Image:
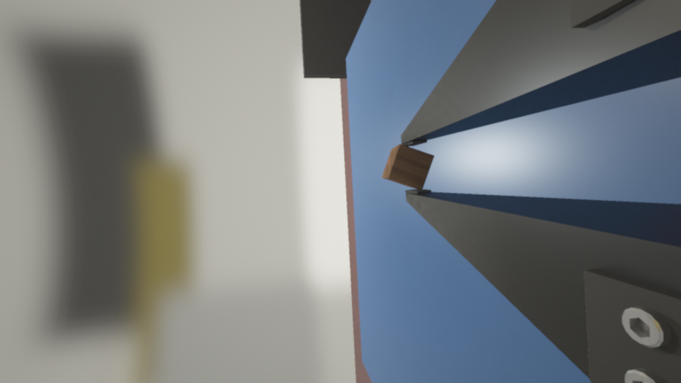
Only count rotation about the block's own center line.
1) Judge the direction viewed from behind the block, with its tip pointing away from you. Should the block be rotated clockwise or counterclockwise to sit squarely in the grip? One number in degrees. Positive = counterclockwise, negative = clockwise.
+24

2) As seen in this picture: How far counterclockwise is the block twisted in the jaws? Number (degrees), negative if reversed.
-24

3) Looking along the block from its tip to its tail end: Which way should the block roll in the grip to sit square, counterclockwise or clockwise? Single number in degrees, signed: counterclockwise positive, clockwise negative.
-24
